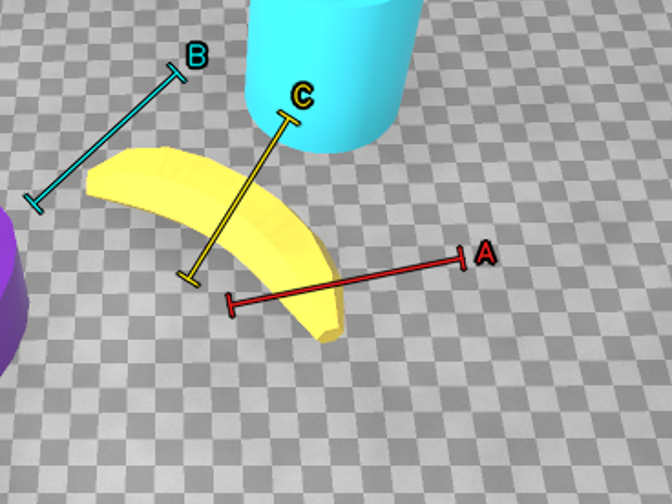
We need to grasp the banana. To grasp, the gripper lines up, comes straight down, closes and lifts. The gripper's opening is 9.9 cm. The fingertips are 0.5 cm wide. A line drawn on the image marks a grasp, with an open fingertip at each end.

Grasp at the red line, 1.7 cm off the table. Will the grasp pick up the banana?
No.
